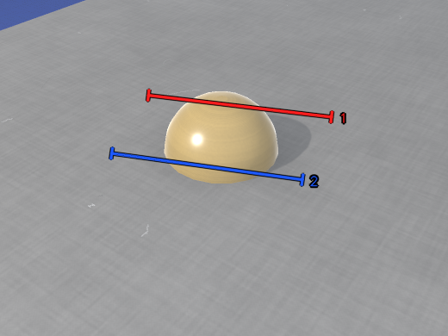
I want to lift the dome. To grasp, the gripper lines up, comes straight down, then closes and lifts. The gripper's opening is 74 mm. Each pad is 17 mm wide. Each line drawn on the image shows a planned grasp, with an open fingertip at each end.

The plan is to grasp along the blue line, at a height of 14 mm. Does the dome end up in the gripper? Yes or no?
No
